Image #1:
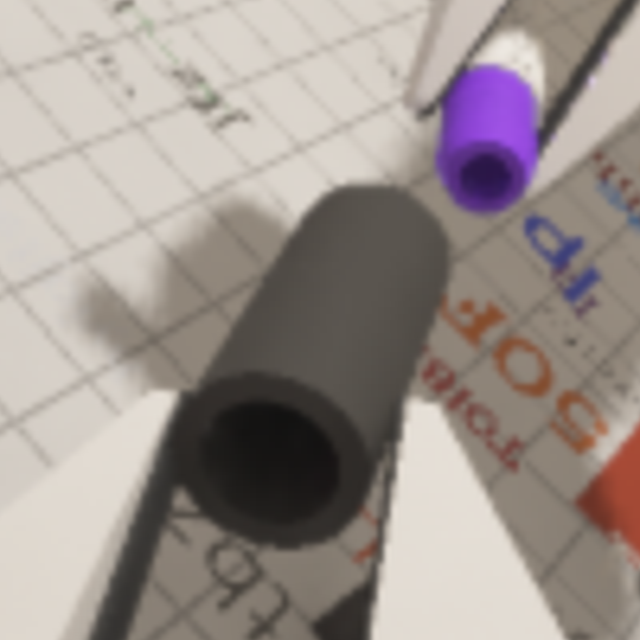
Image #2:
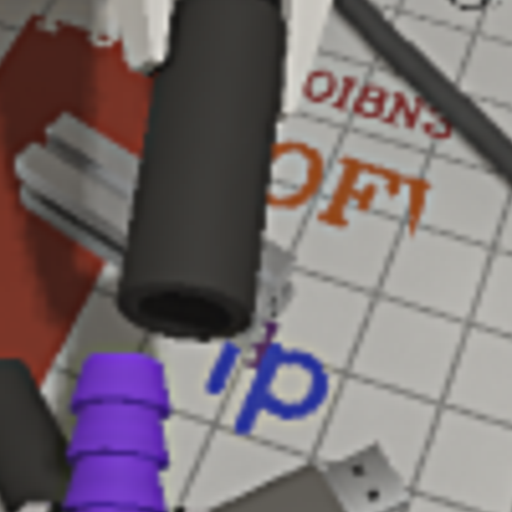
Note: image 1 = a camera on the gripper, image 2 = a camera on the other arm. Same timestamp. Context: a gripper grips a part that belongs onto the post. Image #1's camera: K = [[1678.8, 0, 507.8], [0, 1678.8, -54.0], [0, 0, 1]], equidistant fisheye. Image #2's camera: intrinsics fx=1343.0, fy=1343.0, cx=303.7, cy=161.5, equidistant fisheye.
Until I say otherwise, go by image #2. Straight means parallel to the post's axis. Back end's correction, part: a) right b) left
b
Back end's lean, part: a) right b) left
a
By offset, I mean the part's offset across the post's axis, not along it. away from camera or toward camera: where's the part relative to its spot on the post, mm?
away from camera, 10 mm
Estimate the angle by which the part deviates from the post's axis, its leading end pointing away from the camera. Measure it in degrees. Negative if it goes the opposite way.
-4
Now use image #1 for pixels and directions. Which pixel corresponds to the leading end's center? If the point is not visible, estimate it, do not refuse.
(372, 255)
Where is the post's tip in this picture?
(485, 177)
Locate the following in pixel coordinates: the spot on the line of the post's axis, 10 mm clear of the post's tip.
(483, 215)
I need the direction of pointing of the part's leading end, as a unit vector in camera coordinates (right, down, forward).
[0.12, -0.22, 0.97]
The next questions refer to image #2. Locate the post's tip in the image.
(123, 364)
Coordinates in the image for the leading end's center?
(184, 314)
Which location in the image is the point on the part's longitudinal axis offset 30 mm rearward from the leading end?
(217, 86)
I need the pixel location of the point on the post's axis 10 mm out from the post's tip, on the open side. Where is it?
(129, 271)
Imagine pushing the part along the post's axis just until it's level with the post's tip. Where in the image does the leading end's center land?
(180, 395)
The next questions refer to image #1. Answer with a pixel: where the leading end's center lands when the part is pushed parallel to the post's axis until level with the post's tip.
(380, 219)
